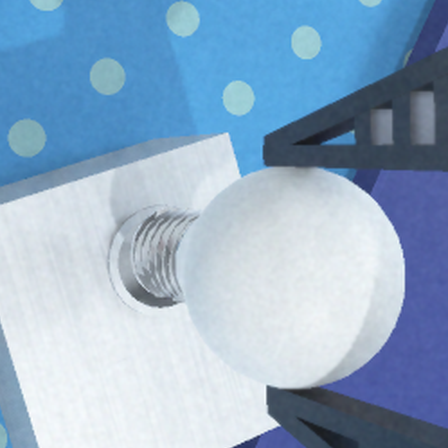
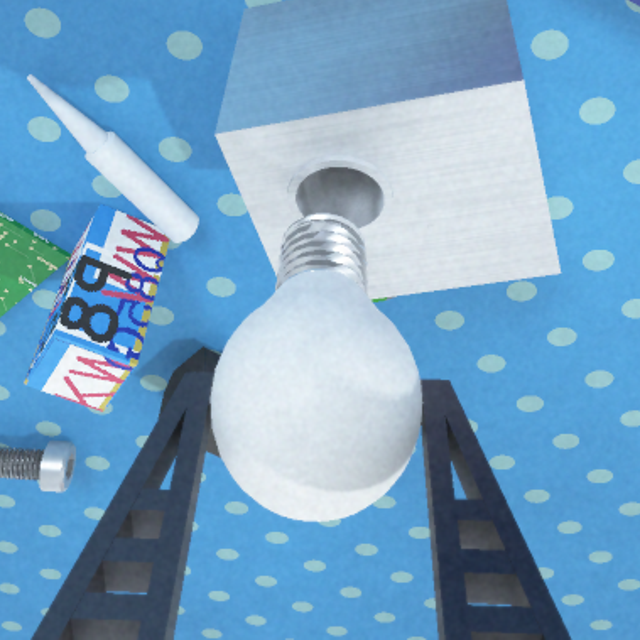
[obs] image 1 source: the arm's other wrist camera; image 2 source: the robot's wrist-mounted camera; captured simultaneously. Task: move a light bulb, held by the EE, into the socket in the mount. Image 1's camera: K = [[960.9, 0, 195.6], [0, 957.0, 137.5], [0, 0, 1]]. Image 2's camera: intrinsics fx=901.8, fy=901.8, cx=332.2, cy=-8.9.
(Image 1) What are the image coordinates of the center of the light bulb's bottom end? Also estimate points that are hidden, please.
[169, 252]
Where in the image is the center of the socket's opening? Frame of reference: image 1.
[162, 261]
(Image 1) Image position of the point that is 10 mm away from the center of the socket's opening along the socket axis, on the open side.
[181, 265]
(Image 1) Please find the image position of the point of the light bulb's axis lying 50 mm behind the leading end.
[349, 285]
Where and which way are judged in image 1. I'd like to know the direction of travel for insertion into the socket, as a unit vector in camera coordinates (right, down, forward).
[-0.37, 0.03, 0.93]
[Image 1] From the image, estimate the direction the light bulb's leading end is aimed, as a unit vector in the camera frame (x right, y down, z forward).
[-0.52, 0.01, 0.85]
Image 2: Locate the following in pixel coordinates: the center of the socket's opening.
[339, 199]
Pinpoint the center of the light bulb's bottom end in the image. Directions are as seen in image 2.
[323, 246]
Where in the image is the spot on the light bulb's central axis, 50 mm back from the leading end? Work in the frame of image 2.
[313, 471]
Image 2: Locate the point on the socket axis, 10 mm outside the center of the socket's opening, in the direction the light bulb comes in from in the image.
[337, 237]
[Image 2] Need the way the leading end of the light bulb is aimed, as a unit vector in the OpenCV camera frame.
[0.02, -0.39, 0.92]
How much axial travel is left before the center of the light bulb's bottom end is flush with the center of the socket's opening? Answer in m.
0.0103 m
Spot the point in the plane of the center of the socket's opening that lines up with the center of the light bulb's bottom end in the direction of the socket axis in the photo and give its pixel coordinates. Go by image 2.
[326, 207]
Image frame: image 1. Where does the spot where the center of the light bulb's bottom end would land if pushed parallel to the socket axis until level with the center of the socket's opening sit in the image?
[150, 247]
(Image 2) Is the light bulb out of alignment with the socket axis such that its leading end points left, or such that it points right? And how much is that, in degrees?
left, 1.0 degrees
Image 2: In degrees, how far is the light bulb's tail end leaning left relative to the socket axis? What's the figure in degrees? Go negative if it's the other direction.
-1.0
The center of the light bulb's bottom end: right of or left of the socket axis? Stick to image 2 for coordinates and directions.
left
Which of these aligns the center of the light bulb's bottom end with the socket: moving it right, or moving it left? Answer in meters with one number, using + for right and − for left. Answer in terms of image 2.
+0.0026
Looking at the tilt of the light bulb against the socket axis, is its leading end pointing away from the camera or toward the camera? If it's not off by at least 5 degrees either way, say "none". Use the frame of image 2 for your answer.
away
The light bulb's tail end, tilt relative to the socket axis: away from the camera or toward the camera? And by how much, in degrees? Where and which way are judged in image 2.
toward, 9.8 degrees
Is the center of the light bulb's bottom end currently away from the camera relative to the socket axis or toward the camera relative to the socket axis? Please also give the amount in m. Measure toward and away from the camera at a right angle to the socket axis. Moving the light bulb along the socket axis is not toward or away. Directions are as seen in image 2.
away, 0.0025 m
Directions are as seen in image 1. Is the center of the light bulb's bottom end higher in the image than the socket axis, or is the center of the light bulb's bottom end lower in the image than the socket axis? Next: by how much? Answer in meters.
higher, 0.0019 m
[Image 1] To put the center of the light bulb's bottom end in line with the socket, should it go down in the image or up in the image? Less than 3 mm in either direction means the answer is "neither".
neither
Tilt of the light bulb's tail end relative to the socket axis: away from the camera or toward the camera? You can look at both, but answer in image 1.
away
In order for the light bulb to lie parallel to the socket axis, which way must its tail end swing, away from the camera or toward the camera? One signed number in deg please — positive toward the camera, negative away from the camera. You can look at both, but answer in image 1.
+9.8
